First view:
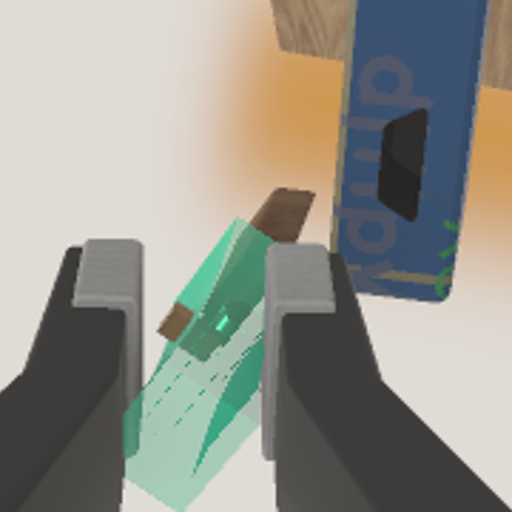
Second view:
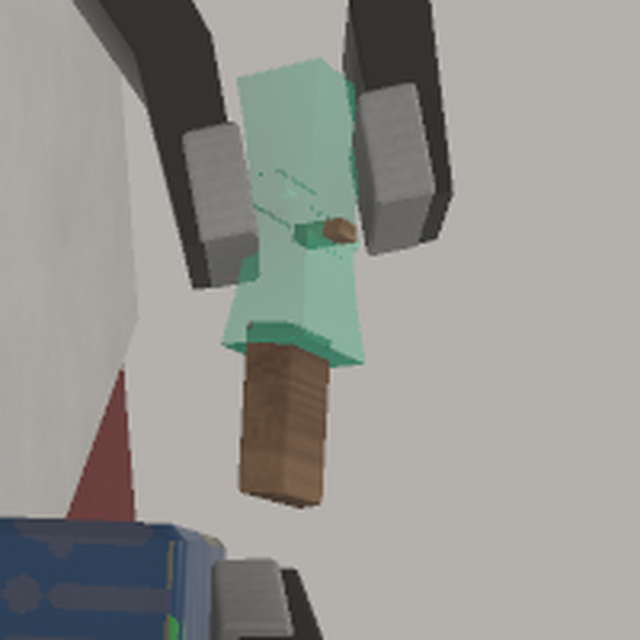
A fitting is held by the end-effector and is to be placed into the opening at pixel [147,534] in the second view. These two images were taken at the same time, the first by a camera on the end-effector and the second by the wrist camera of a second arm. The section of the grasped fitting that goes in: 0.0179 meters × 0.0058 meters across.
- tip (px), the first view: [271, 222]
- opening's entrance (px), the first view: [401, 164]
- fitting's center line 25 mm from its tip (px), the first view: [237, 299]
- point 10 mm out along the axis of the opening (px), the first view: [394, 185]
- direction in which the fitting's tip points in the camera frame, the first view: [0.27, -0.50, 0.82]
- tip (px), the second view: [285, 500]
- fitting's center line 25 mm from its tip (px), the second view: [295, 328]
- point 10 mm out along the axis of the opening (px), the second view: [150, 462]
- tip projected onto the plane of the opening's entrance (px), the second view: [283, 540]
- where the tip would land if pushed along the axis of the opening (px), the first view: [278, 209]
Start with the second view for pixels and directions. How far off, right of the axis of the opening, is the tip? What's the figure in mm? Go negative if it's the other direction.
+19.4
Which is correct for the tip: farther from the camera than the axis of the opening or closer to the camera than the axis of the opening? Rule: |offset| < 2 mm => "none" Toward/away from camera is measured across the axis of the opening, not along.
farther
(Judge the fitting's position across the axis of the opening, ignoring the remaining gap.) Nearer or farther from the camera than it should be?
farther
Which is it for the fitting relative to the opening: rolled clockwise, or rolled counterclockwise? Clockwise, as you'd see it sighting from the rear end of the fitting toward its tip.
clockwise
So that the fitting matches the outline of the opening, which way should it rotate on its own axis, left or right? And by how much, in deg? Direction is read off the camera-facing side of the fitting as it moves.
31 degrees right
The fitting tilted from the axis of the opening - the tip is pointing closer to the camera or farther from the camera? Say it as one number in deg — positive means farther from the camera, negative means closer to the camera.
-6
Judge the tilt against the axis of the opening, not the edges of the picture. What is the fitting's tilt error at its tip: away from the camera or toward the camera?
The tip is off by 6° toward the camera.
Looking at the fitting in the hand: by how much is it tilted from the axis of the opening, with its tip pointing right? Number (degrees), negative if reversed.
-1
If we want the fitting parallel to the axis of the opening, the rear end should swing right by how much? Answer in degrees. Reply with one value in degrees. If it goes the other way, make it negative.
-1
